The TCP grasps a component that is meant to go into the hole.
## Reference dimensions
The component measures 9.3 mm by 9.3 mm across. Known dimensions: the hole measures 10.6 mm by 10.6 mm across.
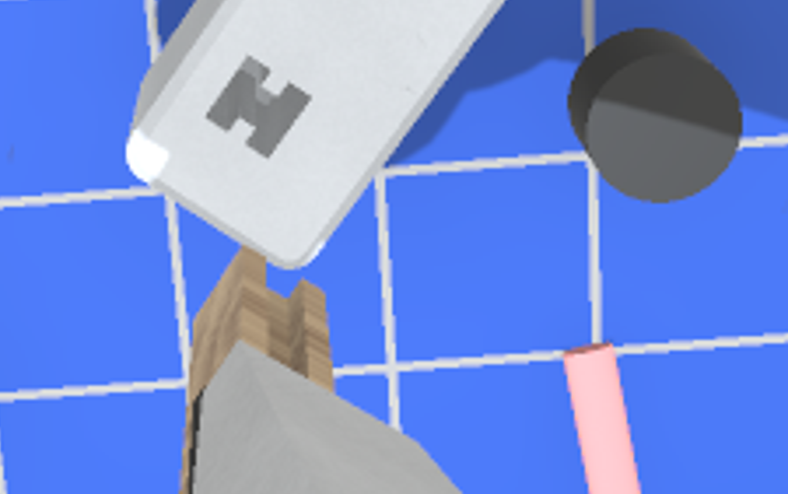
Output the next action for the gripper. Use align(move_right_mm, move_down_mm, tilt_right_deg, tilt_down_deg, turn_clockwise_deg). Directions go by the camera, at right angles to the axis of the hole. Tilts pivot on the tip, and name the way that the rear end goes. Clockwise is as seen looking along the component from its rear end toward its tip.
align(0.2, -0.2, 0, 0, 3)
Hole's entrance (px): (258, 107)
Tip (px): (258, 305)
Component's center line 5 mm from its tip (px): (258, 323)
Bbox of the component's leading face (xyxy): [195, 248, 322, 361]
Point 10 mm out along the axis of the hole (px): (258, 126)
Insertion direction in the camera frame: [0.03, -0.32, 0.95]
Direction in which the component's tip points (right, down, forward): [0.03, -0.32, 0.95]

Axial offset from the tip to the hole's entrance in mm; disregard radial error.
Unclear from nearly end-on: roughly 71 to 98 mm. A side view would help.
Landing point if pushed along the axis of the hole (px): (256, 108)
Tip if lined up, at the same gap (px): (260, 303)
